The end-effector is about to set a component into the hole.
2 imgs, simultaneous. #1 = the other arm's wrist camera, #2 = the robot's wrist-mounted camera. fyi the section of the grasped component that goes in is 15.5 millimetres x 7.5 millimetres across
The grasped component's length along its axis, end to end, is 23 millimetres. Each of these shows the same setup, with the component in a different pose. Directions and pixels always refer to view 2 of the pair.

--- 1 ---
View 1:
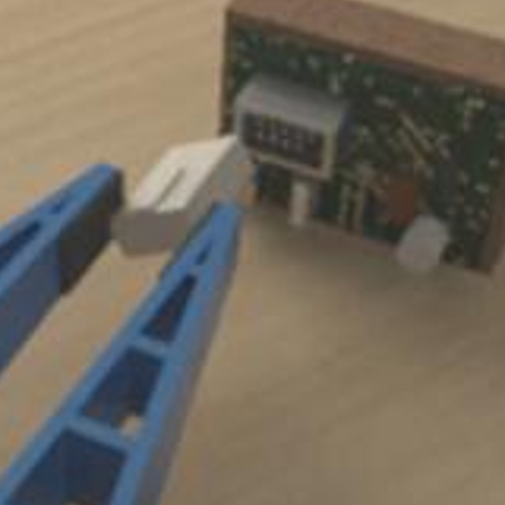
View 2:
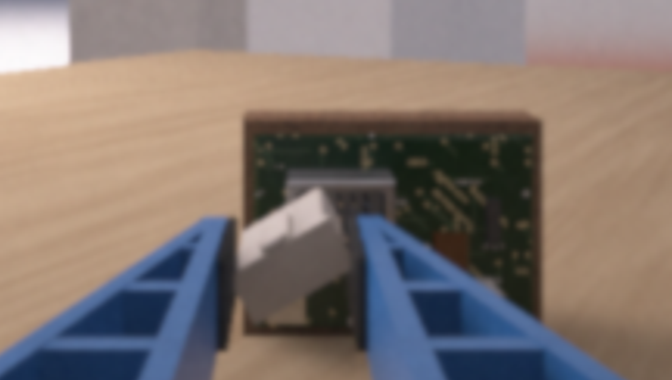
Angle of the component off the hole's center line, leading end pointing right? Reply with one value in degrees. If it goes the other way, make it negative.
0
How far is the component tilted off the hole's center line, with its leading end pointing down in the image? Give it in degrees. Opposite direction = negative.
0
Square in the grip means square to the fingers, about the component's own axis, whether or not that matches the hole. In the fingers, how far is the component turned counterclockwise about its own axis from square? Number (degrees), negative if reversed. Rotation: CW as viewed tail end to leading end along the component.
30
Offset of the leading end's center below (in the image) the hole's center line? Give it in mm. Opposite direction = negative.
-0.1
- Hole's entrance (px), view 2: (341, 213)
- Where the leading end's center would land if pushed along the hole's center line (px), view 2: (292, 212)
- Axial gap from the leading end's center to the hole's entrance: 10.5 mm

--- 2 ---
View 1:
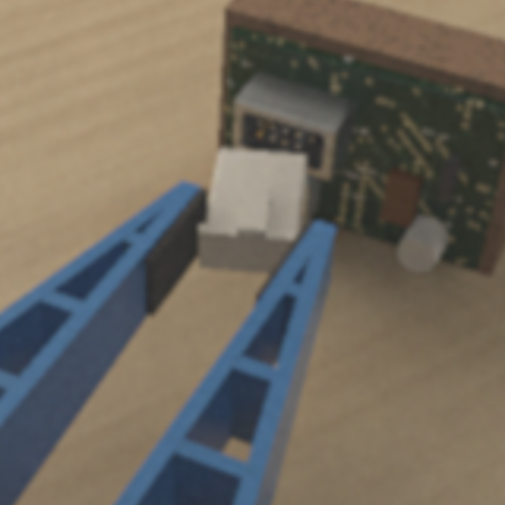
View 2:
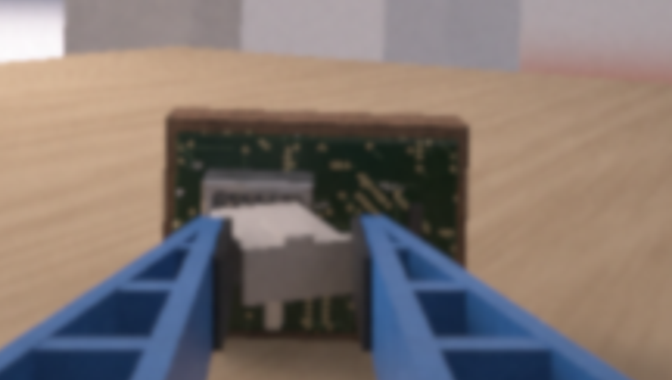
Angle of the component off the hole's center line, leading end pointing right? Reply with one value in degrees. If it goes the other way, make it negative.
-19
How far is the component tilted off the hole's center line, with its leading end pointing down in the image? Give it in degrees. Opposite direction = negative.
-1
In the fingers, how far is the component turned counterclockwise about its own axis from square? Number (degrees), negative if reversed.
0
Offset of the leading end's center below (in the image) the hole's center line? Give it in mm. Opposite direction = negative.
0.1
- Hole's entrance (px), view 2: (257, 214)
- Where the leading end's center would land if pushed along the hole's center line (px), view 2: (257, 215)
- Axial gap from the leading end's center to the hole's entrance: 8.5 mm

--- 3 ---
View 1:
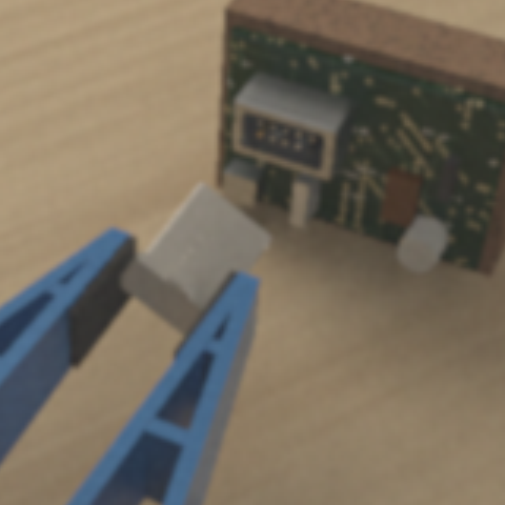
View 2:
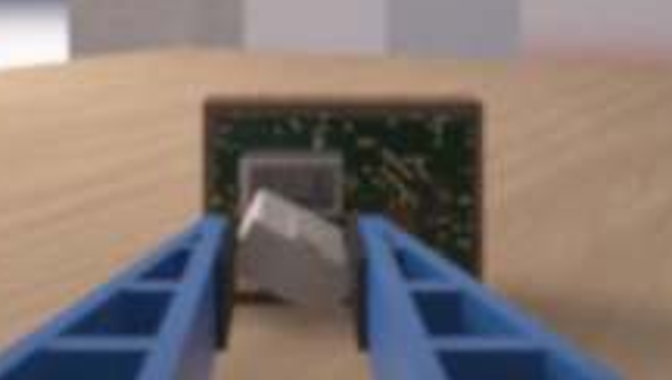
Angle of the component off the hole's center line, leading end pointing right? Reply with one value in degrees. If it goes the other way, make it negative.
0
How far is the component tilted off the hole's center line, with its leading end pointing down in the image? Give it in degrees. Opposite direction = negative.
0
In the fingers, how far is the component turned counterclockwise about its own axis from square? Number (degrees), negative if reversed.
-27
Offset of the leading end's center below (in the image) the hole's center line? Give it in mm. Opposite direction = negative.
1.7
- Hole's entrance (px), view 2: (292, 188)
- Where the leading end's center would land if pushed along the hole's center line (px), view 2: (291, 197)
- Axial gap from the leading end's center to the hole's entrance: 22.6 mm

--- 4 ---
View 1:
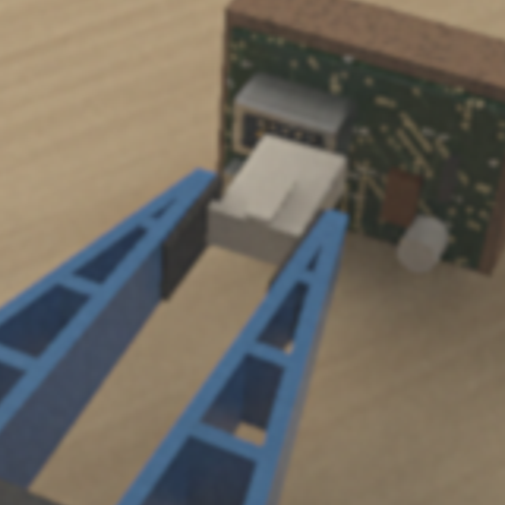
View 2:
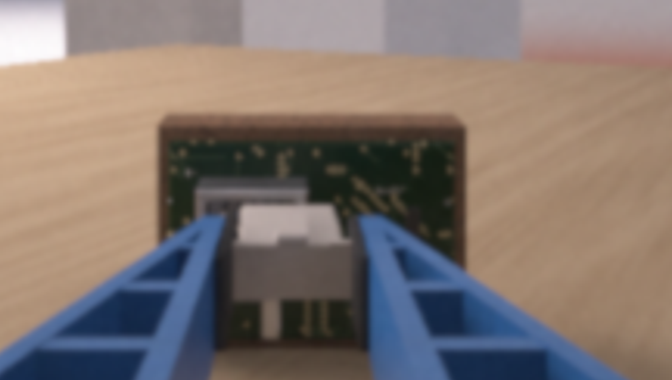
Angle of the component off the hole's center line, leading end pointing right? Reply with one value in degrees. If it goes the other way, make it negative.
-2
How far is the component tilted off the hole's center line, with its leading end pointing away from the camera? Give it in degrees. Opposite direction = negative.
0
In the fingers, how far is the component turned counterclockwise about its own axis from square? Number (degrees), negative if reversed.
0
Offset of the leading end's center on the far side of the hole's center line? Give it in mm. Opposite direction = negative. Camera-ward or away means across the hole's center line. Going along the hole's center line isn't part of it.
-1.2
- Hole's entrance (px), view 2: (251, 223)
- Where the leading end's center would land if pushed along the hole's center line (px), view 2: (287, 219)
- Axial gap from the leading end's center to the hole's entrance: 4.7 mm
